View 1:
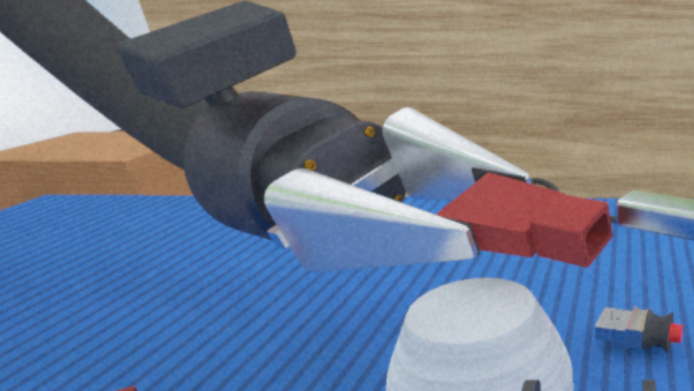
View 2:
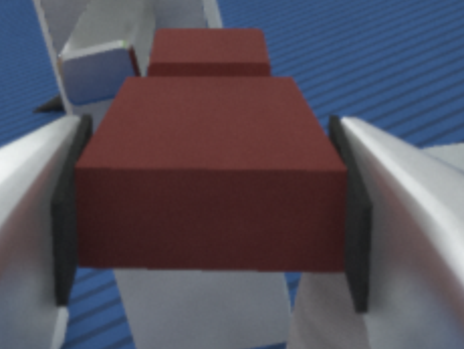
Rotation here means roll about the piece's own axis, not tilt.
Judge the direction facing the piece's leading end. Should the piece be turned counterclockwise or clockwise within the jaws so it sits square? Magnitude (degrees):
0 deg

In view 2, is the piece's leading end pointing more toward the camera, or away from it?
away
